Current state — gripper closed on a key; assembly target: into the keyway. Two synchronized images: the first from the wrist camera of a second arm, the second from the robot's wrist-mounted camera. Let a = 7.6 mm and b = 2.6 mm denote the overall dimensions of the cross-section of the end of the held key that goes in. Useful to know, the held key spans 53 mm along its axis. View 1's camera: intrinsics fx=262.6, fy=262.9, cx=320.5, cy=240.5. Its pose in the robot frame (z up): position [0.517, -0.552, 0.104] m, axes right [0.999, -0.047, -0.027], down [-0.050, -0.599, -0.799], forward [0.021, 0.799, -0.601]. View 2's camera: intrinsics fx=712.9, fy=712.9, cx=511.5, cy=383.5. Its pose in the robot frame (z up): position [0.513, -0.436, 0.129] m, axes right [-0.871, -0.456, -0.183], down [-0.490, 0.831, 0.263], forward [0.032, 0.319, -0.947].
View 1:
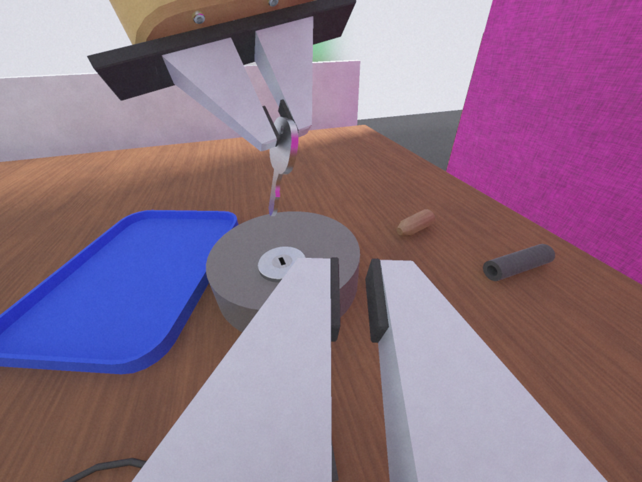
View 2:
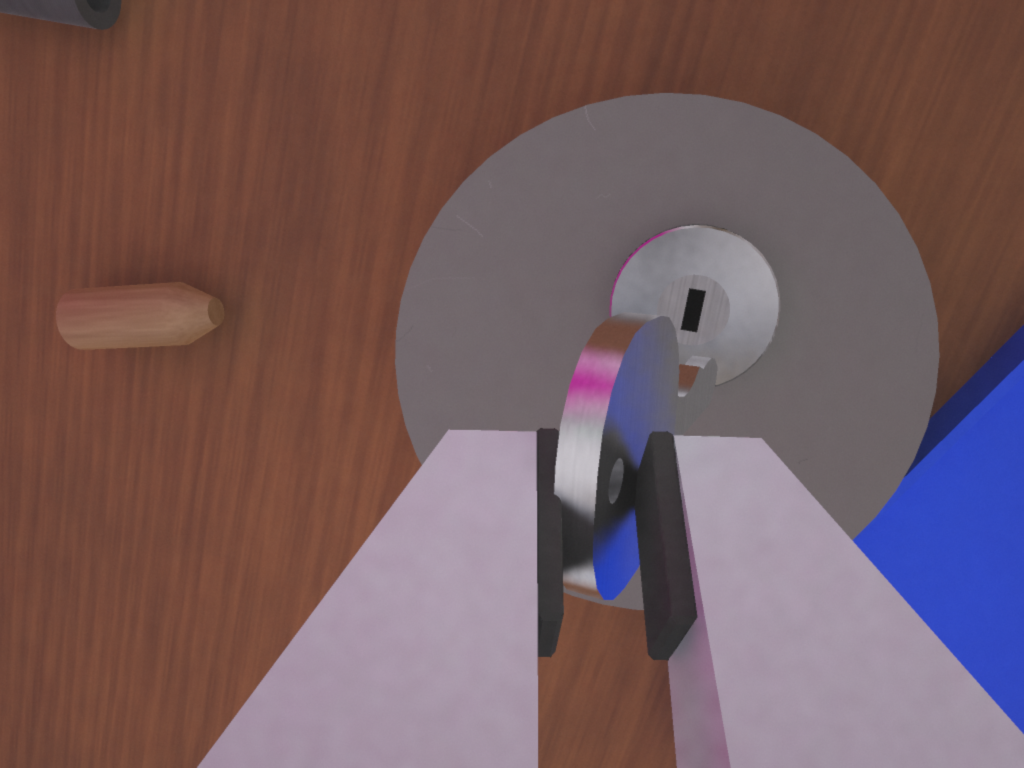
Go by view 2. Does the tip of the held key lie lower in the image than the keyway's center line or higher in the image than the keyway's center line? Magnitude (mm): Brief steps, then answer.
Tip at (707, 373), keyway at (693, 310)
Gap along the axis ≈ 33.4 mm
Pushed straight in, it lands at (694, 330)
Its miss has a component of 19.8 px toward the bottom of the picture
Scale that way ≈ 5.18 px/mm
Offset = 19.8 / 5.18 = 3.8 mm
=> lower, 3.8 mm

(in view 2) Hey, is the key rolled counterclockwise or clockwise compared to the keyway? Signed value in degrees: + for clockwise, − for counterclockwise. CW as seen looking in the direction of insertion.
-6

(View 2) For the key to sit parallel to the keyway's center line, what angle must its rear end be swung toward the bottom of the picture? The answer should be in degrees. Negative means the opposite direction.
2

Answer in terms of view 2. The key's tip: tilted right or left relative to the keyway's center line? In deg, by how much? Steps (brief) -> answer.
Tip at (707, 373)
50 mm back along its center line: (589, 483)
If it were straight, that would be at (755, 527)
The difference has a component of 167.6 px left
At about 12.27 px/mm, that's 167.6 / 12.27 = 13.7 mm
Its rear end leans asin(13.7 / 50) = 16° that way, so its tip points right
=> right, 16°
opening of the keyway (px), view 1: (282, 261)
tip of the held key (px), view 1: (272, 215)
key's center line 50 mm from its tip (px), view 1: (285, 126)
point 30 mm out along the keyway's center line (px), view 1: (276, 222)
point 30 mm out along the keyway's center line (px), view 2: (704, 343)
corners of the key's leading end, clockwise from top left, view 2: (699, 365), (717, 367), (715, 382), (698, 379)
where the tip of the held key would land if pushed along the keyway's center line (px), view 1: (279, 258)
